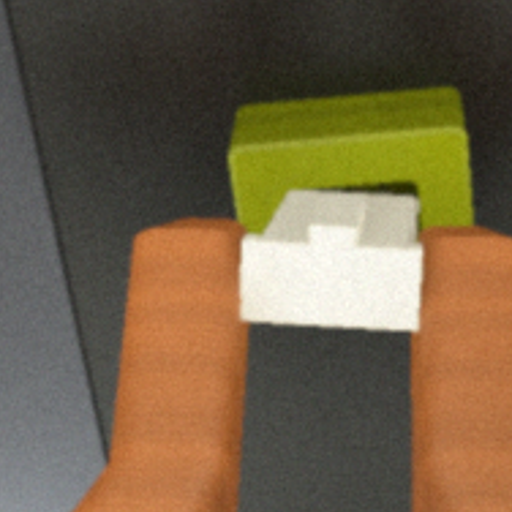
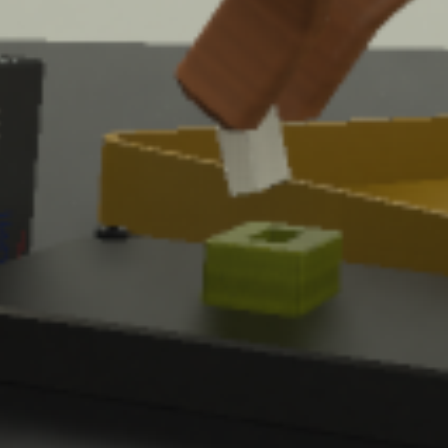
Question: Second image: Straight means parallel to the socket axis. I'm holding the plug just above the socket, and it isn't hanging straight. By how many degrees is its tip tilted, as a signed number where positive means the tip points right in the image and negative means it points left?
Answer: 16°
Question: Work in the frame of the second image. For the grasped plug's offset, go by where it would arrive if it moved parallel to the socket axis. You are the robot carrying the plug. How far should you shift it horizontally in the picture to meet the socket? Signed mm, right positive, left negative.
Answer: +2.6 mm
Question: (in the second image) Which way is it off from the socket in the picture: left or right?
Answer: Left
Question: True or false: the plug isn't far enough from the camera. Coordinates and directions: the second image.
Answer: False
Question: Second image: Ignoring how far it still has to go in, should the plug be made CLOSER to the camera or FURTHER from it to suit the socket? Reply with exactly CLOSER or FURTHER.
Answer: CLOSER
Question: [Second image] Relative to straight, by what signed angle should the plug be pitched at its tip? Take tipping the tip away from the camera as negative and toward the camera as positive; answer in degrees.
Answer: -3°
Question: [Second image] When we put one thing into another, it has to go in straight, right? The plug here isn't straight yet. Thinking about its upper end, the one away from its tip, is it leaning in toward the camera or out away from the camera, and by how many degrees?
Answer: Out away from the camera, 3 degrees.
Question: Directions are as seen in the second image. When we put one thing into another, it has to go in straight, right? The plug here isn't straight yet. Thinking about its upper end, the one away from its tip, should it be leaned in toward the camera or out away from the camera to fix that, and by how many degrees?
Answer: In toward the camera, 3 degrees.
